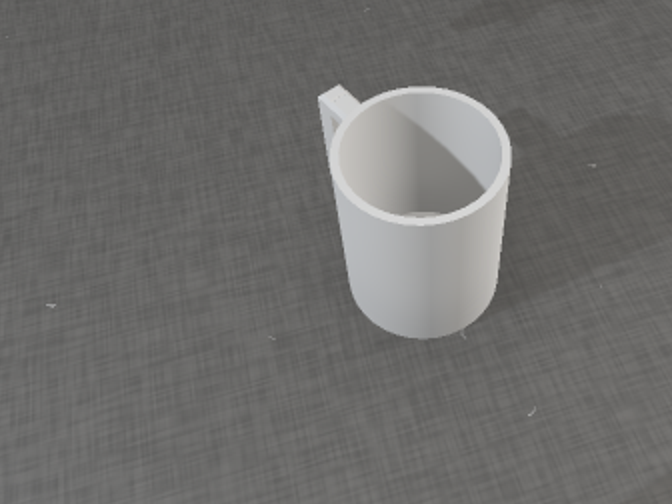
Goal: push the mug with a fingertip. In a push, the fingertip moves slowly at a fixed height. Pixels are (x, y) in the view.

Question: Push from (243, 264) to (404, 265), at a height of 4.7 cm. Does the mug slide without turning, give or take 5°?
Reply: No
